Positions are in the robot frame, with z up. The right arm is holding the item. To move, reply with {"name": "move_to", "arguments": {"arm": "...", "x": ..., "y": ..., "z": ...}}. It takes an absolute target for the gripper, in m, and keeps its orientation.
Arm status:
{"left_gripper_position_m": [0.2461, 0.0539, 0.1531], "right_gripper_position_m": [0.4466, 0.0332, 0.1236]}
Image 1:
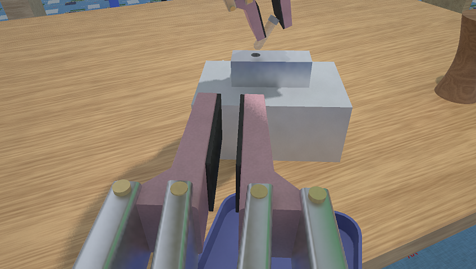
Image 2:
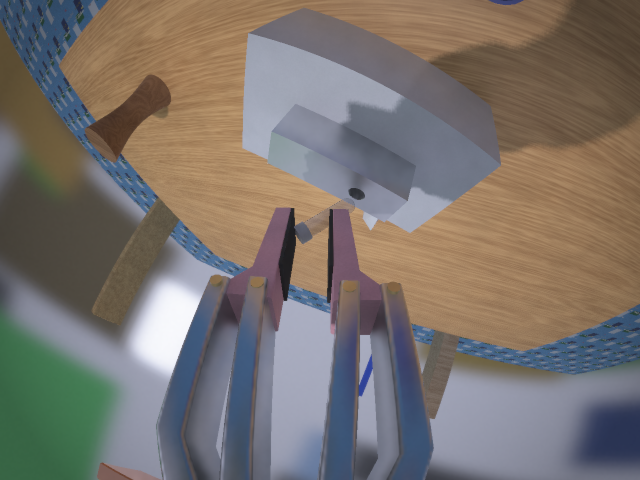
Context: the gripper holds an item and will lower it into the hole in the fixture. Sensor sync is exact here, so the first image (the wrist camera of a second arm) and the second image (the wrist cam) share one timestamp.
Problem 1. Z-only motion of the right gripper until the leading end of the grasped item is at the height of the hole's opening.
{"name": "move_to", "arguments": {"arm": "right", "x": 0.4466, "y": 0.0332, "z": 0.1178}}

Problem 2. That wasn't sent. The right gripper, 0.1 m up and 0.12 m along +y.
{"name": "move_to", "arguments": {"arm": "right", "x": 0.4466, "y": 0.1532, "z": 0.2236}}
